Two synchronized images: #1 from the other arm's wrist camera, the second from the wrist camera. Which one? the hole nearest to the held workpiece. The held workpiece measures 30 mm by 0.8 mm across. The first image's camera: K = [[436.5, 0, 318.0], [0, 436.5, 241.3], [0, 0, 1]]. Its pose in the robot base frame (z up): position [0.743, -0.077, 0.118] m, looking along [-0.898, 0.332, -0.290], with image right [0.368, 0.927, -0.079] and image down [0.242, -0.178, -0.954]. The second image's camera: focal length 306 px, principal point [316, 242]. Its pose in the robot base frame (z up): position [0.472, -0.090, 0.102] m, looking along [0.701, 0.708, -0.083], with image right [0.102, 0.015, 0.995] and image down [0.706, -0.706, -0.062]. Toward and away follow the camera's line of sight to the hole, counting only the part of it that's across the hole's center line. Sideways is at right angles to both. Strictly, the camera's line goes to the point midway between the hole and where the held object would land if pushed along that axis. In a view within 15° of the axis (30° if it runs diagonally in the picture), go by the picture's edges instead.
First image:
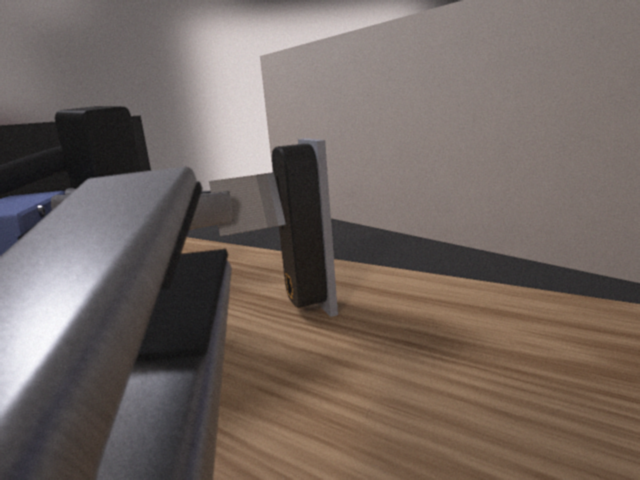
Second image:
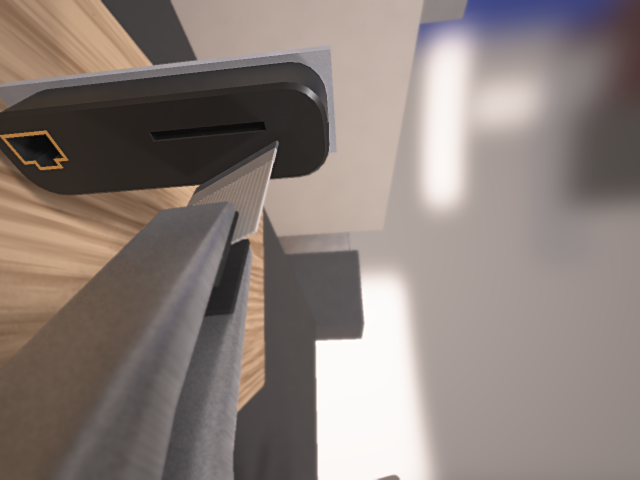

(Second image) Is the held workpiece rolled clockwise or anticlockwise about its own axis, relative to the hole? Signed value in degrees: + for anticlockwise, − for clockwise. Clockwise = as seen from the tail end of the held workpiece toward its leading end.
25.1
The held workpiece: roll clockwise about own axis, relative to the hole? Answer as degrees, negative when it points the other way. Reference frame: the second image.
-25.1
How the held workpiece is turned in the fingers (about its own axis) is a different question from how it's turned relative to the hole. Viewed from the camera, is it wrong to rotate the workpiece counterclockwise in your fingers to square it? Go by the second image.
Yes
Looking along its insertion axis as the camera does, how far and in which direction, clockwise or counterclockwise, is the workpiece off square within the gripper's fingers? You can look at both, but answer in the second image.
It's 22.7° counterclockwise off square in the fingers.
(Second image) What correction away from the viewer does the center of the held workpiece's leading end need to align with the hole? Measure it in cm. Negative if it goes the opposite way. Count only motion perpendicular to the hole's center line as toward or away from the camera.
-0.39
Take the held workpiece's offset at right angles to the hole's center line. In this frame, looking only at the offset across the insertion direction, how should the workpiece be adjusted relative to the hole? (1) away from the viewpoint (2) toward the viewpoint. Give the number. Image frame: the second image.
2
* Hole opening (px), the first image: [280, 204]
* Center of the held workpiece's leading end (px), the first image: [279, 198]
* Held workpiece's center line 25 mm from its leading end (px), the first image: [234, 205]
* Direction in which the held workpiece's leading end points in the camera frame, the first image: [0.93, -0.18, 0.32]
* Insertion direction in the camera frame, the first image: [0.93, -0.18, 0.33]
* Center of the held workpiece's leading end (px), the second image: [235, 166]
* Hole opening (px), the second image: [207, 131]
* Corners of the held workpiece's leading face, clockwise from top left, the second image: [197, 187], [275, 140], [277, 143], [199, 189]
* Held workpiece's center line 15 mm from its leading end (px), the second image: [222, 198]
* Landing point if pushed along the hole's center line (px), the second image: [237, 161]
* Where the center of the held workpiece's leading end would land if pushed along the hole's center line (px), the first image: [284, 197]
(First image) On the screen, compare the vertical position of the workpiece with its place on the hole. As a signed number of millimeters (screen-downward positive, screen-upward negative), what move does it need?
+3.4 mm
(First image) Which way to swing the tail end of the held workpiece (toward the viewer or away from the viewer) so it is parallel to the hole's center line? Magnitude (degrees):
Toward, 0.4°
